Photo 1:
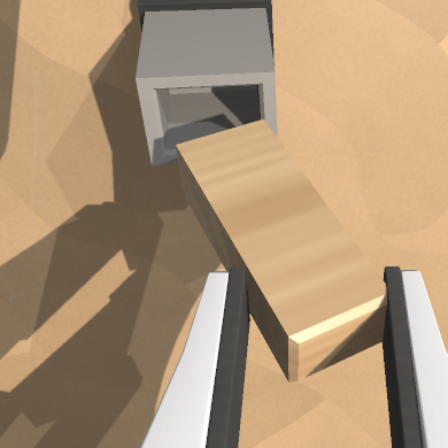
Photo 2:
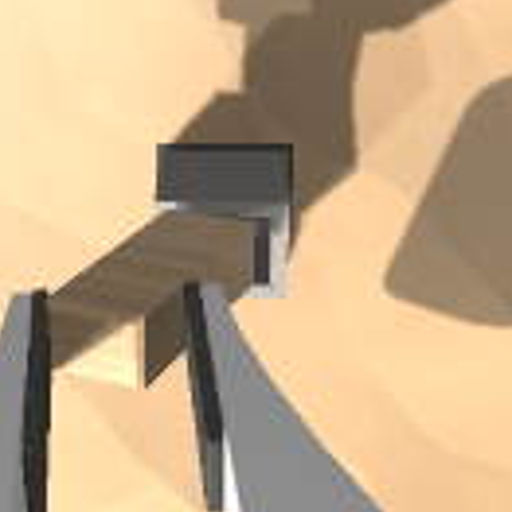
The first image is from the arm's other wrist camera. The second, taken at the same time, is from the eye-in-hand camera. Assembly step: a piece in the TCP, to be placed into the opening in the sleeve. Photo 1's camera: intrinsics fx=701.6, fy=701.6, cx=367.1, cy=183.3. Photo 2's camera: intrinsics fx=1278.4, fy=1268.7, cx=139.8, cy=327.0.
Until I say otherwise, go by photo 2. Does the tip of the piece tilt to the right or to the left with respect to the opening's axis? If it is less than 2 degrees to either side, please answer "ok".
Right
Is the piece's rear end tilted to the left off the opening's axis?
Yes
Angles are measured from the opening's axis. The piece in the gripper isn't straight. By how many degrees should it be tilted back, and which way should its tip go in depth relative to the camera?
3°, tip toward the camera
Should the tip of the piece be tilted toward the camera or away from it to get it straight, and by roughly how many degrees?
Toward the camera, 3°
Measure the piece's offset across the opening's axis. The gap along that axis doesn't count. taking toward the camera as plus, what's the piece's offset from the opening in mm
+3.4 mm
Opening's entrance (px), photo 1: (211, 120)
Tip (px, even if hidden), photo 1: (220, 152)
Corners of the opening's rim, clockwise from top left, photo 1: (155, 92), (259, 86), (262, 146), (165, 152)
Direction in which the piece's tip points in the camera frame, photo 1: [-0.51, -0.62, 0.60]
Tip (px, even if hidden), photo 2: (212, 244)
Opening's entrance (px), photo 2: (220, 251)
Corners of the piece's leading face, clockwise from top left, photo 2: (175, 213), (251, 224), (250, 275), (175, 263)
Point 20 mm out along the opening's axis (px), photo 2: (217, 307)
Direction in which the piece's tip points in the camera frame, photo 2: [0.43, -0.38, 0.82]
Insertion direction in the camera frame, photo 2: [0.08, -0.48, 0.87]
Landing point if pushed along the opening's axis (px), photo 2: (213, 232)
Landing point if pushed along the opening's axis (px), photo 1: (220, 136)
